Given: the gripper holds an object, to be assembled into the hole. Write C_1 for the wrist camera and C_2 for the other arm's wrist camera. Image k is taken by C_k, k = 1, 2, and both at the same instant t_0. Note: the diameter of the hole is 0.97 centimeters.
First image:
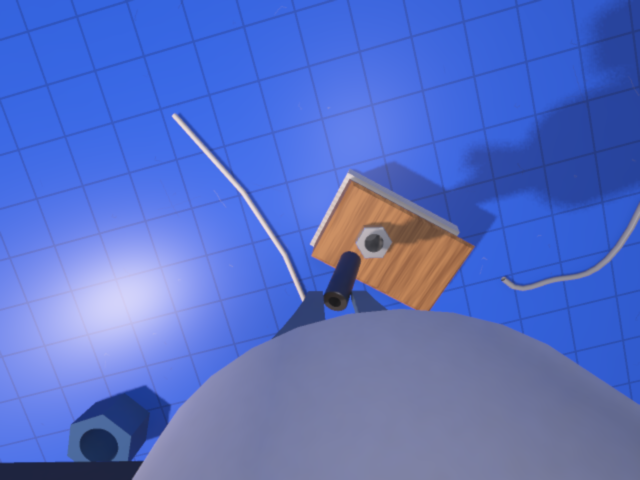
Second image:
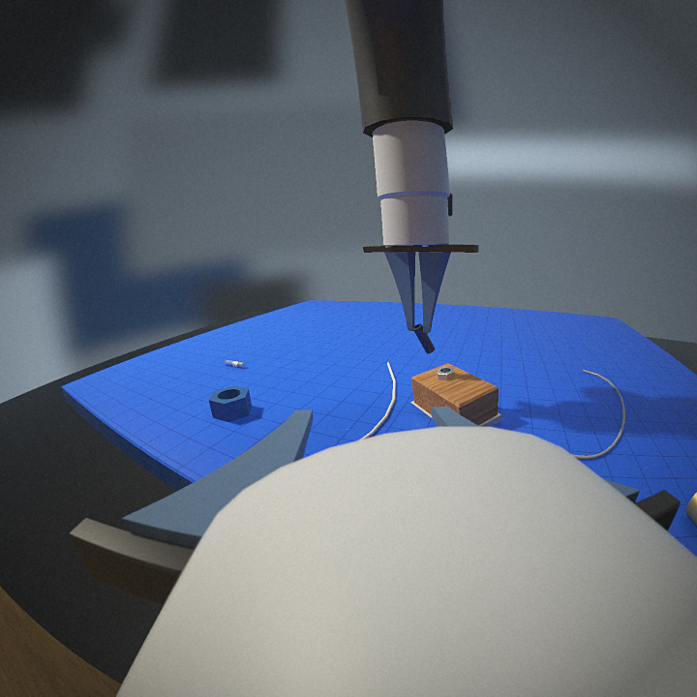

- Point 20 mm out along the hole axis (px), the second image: (443, 350)
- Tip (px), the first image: (350, 260)
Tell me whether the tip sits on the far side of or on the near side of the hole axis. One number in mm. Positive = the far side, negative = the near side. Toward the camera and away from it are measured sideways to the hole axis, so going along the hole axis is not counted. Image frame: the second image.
3.5
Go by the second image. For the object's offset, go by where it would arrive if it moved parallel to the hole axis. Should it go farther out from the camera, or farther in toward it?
Farther in toward the camera, 3.5 mm.
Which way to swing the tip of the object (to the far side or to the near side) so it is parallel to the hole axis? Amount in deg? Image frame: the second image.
8° to the near side
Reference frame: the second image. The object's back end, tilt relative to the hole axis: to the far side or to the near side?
Near side
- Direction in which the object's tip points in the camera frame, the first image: [0.31, -0.49, 0.82]
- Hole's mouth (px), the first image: (373, 243)
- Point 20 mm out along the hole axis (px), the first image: (379, 255)
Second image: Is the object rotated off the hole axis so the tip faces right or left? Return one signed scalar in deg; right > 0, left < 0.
20
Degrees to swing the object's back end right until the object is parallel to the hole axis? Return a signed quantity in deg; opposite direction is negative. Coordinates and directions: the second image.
20
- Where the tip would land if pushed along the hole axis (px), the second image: (432, 369)
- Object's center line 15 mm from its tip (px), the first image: (342, 280)
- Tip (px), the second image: (430, 350)
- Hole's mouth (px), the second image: (445, 370)
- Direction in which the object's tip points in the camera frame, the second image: [0.53, 0.78, 0.33]
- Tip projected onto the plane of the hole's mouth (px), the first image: (348, 247)
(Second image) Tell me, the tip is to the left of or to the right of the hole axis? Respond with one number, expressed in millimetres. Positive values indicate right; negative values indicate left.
-12.4
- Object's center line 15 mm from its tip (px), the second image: (423, 337)
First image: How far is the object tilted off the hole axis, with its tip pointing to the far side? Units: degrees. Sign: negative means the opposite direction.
-11
